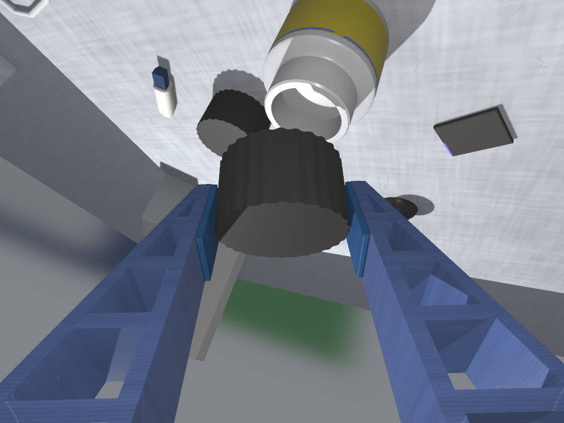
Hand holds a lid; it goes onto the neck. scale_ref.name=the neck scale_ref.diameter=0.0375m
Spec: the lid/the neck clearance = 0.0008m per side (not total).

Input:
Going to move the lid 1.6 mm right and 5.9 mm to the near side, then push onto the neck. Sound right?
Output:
Not yet. That move goes the wrong way. Tilt the lid's tail end 19° left and 6° to the far side, pivoting on its leading end. Move the lid 1.6 mm right and 5.9 mm to the far side. Then guide it straight on.
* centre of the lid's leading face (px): [281, 168]
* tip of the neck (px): [305, 117]
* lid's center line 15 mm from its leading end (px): [281, 204]
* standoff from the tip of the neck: 31.6 mm
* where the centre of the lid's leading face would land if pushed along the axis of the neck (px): [305, 106]
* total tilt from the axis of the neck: 20°
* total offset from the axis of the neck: 6.1 mm
